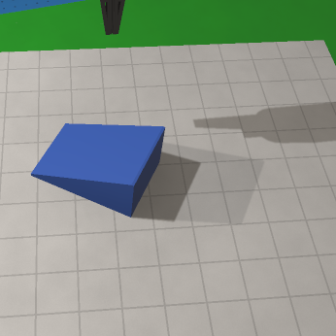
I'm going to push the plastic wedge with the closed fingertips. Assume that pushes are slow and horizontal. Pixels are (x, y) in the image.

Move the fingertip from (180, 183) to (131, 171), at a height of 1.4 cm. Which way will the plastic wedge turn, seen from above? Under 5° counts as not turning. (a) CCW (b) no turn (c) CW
b
